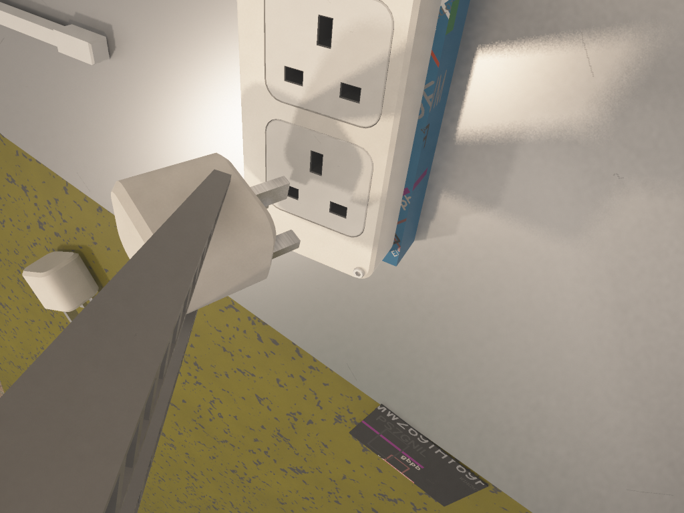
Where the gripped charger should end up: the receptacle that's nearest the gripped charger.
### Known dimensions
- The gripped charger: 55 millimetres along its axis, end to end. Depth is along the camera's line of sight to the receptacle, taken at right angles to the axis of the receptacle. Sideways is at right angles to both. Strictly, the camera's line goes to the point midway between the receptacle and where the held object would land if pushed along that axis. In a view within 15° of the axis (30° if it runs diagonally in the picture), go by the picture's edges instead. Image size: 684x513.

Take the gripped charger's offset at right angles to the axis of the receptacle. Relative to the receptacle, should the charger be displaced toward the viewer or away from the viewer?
Toward the viewer
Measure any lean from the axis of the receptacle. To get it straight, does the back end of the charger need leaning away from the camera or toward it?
Toward the camera
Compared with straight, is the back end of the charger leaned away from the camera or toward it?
Away from the camera
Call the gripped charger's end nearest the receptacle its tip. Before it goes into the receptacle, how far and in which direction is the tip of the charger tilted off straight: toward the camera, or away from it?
16° toward the camera
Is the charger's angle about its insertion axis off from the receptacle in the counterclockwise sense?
No.
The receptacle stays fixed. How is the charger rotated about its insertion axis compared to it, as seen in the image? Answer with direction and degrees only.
clockwise 14 degrees
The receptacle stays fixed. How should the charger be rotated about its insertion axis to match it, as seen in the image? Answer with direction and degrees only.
counterclockwise 14 degrees
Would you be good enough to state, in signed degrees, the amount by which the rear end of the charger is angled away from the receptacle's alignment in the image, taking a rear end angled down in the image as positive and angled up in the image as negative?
-18°
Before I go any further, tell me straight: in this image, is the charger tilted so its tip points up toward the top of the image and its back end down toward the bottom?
No
